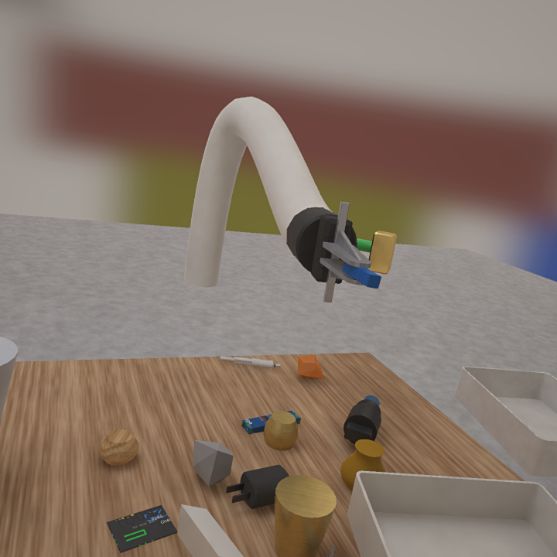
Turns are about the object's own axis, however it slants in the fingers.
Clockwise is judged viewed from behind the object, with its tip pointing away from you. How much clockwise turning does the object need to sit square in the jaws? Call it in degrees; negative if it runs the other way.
5.3
